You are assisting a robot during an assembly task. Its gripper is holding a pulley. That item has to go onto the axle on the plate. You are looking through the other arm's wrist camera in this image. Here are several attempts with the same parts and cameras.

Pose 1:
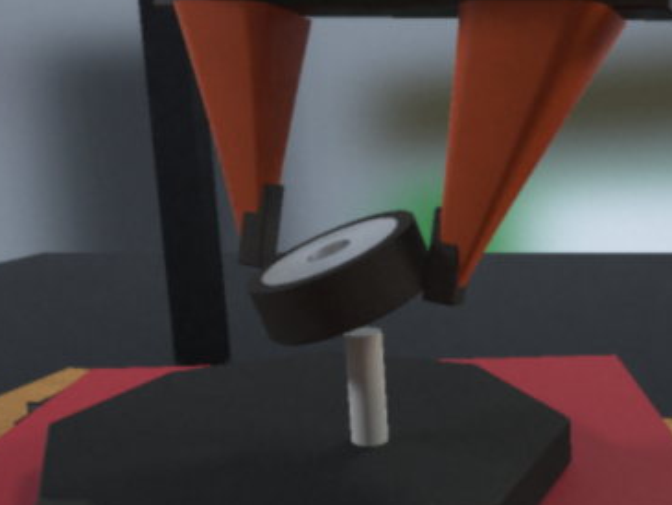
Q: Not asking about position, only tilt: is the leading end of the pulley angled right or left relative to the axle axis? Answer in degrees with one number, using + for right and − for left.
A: 19.3
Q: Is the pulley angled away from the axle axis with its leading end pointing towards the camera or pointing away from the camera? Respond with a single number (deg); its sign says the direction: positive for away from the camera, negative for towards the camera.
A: 5.6
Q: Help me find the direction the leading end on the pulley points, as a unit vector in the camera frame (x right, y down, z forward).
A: [0.41, 0.89, 0.21]

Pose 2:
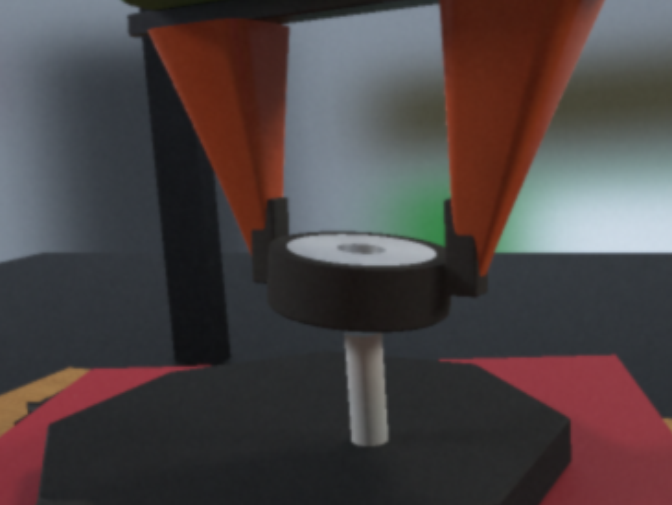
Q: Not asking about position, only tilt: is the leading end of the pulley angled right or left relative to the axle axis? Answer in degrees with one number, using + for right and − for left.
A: -6.9
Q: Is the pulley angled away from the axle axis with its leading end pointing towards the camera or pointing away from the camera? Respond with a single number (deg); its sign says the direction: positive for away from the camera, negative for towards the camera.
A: 3.3
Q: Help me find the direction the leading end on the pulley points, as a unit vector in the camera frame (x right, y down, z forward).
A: [-0.03, 0.97, 0.23]

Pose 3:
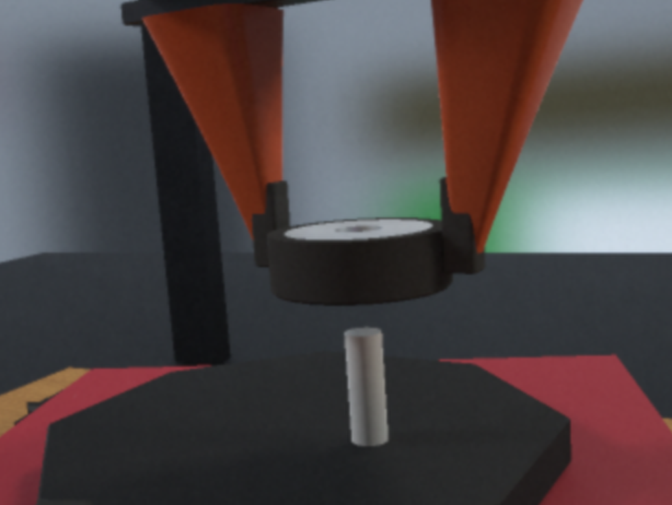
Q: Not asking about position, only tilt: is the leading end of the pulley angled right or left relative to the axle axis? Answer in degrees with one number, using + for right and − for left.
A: -0.5
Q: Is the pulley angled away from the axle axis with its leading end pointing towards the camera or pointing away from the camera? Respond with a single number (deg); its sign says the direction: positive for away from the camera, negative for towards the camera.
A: 0.0
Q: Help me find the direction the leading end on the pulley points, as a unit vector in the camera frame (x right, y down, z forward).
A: [0.07, 0.98, 0.17]

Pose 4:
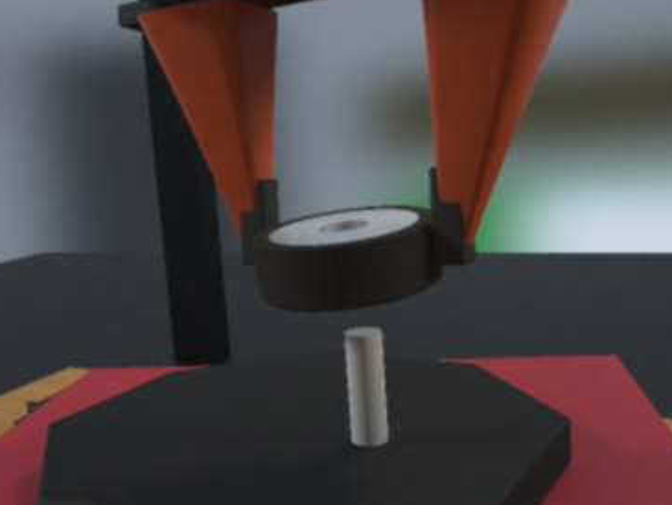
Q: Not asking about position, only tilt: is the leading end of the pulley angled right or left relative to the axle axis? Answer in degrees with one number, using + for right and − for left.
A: 3.9
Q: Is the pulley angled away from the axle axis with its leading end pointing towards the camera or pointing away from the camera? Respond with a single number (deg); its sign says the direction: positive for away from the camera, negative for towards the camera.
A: 4.4
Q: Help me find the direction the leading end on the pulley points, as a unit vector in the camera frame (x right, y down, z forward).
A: [0.15, 0.96, 0.23]

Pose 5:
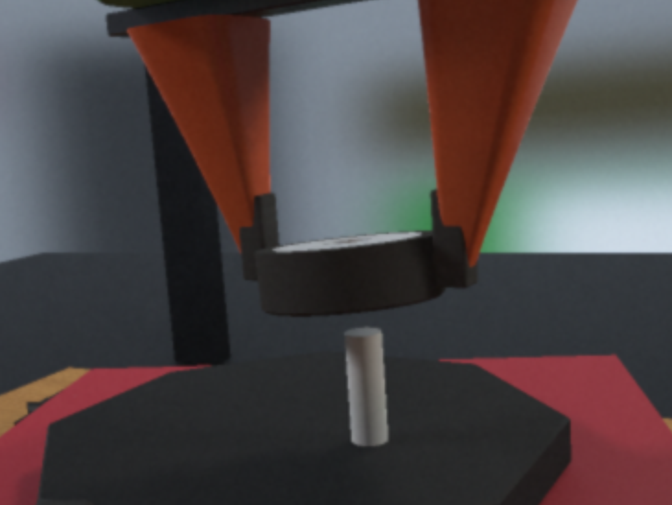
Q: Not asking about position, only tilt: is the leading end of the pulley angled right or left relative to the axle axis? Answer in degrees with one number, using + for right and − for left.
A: 2.3
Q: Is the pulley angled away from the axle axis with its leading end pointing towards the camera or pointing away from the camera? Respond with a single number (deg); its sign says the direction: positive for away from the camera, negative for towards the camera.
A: -4.3
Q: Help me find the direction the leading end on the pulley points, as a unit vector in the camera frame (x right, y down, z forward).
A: [0.11, 0.99, 0.09]

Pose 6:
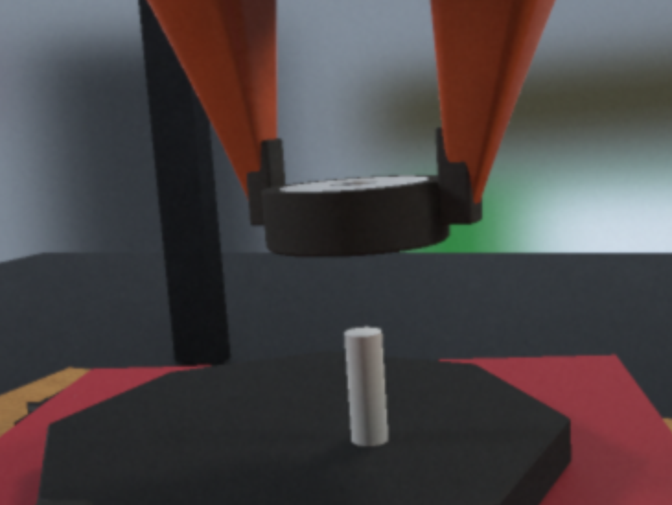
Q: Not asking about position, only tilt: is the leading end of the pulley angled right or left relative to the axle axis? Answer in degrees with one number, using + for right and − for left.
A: 0.0
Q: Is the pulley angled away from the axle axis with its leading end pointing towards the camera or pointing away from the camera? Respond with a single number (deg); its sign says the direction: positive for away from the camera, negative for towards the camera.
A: 0.0
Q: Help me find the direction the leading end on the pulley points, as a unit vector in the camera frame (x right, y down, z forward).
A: [0.08, 0.98, 0.16]

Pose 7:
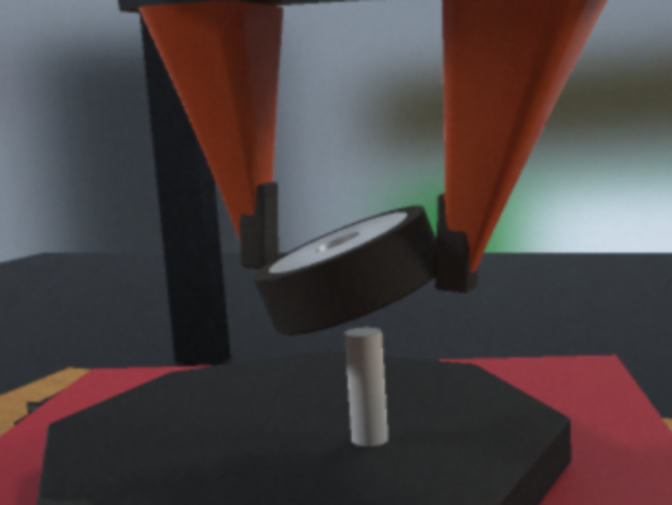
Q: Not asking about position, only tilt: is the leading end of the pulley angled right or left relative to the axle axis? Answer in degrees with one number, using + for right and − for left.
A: 18.4
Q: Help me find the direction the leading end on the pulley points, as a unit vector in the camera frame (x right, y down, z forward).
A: [0.39, 0.91, 0.14]
